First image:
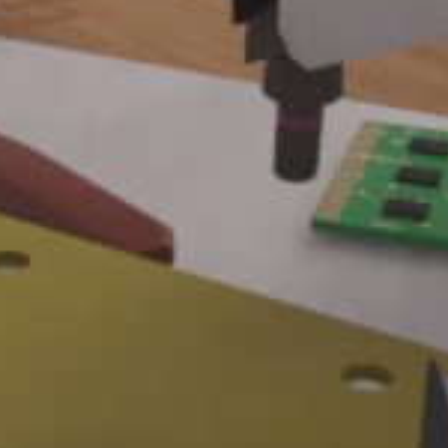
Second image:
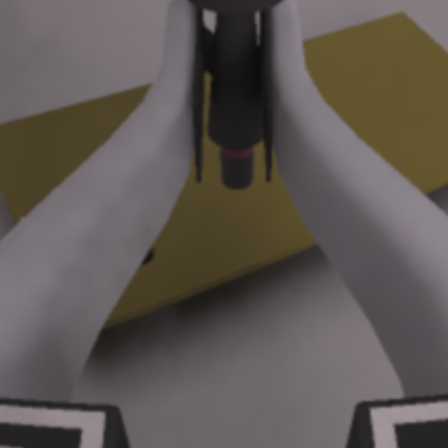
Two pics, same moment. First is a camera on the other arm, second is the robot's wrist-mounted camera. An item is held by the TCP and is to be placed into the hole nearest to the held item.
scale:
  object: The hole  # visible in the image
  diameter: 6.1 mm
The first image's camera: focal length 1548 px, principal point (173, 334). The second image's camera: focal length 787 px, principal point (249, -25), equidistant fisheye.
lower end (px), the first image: (295, 171)
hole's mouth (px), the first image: (367, 376)
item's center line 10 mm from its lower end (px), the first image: (301, 95)
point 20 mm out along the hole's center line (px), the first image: (384, 219)
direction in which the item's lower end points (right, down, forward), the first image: [-0.03, 0.80, 0.60]
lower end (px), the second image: (237, 179)
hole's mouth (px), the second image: (137, 251)
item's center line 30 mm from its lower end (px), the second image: (235, 27)
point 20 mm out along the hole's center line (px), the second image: (142, 181)
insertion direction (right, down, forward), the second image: [-0.14, 0.82, 0.56]
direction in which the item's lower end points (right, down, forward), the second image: [0.00, 0.86, 0.50]
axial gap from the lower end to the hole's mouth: 20.2 mm
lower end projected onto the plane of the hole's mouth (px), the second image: (223, 249)
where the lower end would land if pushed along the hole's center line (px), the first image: (283, 323)
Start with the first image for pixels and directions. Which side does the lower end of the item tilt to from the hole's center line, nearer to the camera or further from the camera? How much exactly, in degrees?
further, 9 deg
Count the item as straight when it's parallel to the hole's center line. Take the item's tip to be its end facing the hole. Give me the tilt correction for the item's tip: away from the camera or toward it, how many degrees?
Toward the camera, 9°
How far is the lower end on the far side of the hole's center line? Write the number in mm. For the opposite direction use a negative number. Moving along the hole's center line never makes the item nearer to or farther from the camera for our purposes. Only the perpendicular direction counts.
+11.3
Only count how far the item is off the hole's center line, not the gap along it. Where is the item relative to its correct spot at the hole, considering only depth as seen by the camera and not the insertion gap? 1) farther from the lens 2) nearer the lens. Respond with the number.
1
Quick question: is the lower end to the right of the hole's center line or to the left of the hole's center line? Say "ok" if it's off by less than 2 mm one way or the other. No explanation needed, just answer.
left
